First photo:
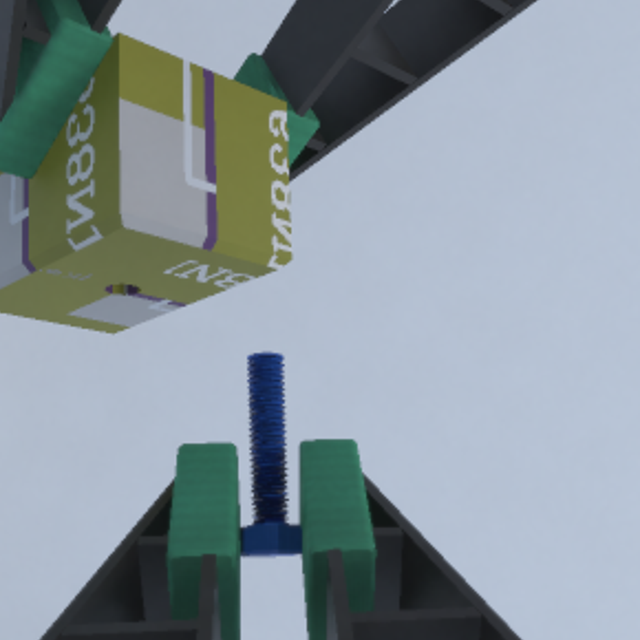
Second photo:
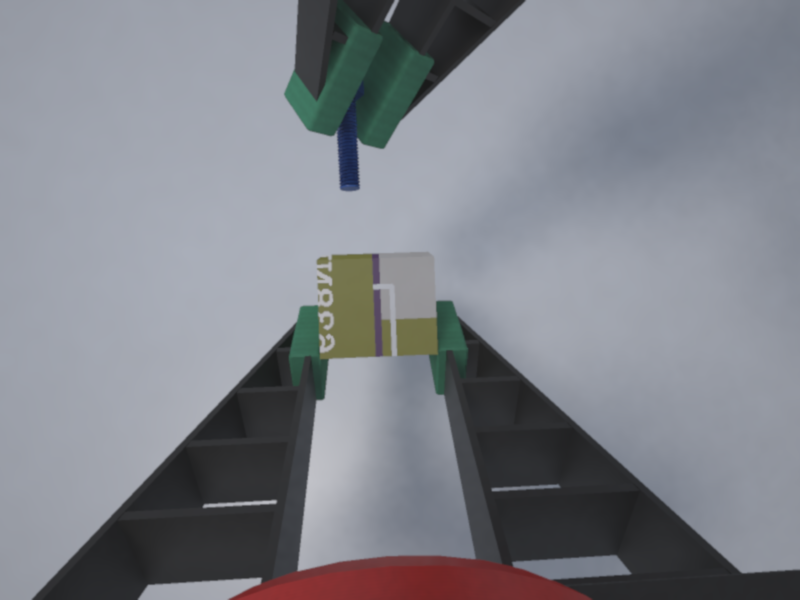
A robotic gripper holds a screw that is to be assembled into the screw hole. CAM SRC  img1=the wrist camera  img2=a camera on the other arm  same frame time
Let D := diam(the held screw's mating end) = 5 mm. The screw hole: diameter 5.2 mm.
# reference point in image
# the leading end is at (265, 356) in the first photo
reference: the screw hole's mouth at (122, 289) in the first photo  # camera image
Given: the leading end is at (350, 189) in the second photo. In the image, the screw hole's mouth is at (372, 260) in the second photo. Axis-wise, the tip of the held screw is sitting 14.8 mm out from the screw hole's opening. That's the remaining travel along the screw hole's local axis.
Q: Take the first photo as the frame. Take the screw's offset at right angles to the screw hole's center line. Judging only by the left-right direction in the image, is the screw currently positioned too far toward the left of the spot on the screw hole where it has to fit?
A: No

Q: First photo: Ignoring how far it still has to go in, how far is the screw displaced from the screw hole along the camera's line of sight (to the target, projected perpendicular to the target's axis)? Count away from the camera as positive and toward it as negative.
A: -17.7 mm
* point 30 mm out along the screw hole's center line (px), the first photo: (124, 493)
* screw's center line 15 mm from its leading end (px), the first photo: (268, 470)
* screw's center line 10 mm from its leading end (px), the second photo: (347, 146)
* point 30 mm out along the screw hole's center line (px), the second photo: (368, 156)
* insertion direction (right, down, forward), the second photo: [0.04, 1.00, 0.00]
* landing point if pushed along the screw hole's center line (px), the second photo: (352, 251)
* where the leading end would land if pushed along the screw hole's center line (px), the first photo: (261, 248)

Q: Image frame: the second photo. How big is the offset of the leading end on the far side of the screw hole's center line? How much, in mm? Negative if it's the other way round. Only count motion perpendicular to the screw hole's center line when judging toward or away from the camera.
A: -25.7

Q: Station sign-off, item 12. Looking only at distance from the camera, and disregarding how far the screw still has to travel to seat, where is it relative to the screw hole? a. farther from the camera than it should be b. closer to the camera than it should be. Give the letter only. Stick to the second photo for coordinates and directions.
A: b
